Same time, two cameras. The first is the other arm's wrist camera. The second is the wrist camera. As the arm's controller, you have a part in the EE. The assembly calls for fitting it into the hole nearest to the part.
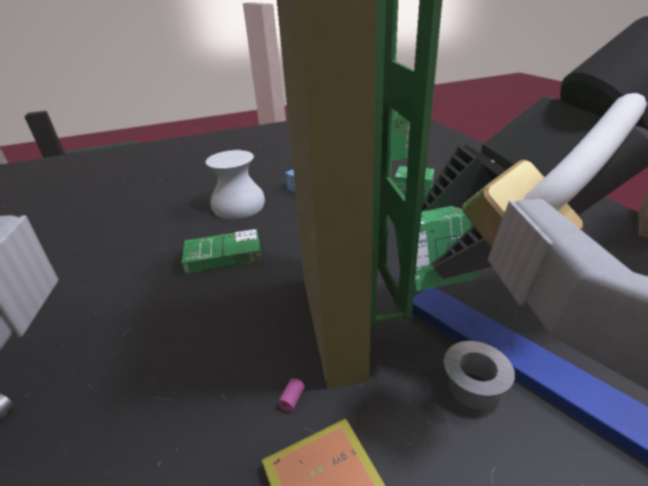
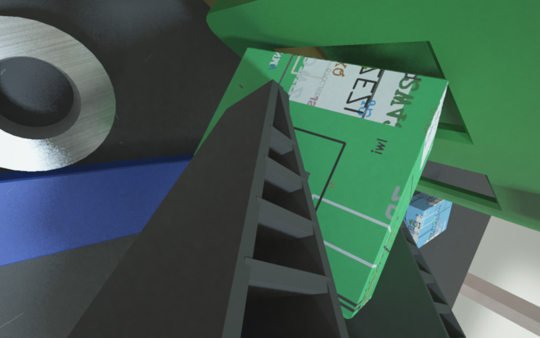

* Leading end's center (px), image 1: x=403, y=252
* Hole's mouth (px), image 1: x=396, y=251
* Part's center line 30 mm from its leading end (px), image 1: x=447, y=244
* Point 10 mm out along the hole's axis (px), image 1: x=411, y=249
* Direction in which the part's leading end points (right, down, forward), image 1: [-0.98, 0.19, -0.07]
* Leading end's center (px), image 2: x=345, y=98
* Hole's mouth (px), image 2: x=355, y=94
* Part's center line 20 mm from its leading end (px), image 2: x=312, y=171
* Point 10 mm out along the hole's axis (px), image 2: x=338, y=127
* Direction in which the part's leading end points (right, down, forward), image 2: [0.42, -0.90, 0.10]
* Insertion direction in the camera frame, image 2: [0.46, -0.89, 0.05]
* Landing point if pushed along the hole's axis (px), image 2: x=351, y=86
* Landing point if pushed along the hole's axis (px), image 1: x=398, y=253

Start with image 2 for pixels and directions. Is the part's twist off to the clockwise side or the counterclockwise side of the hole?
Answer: clockwise

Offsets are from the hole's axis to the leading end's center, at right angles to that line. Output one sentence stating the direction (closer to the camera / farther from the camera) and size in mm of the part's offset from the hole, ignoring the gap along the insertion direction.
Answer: The part is 3.5 mm closer to the camera.

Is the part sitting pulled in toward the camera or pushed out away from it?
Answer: Pulled in toward the camera, 3.5 mm.

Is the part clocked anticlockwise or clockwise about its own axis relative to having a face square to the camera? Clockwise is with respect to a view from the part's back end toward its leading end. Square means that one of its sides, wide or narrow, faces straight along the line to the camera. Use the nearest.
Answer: Anticlockwise

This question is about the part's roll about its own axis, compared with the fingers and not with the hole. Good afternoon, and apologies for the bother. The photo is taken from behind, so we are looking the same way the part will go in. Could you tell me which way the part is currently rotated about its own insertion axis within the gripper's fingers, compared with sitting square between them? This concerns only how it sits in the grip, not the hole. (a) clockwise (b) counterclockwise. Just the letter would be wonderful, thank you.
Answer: a

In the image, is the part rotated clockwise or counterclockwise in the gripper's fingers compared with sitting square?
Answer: clockwise

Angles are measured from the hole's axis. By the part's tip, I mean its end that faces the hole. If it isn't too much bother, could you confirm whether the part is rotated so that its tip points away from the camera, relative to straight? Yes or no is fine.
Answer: Yes

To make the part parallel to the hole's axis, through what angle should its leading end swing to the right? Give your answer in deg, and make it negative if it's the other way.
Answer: 3

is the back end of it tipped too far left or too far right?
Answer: right

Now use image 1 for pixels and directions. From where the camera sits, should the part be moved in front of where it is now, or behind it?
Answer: behind

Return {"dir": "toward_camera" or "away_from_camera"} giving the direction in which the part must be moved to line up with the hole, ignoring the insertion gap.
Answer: {"dir": "away_from_camera"}
